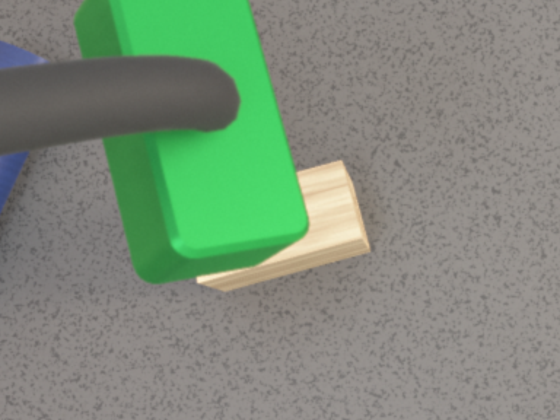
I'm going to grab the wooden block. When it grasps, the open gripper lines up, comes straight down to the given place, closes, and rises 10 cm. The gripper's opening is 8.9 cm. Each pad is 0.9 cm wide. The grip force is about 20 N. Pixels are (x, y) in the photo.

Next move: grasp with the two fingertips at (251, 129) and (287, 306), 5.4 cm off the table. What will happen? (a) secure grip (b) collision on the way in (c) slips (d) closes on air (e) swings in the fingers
a
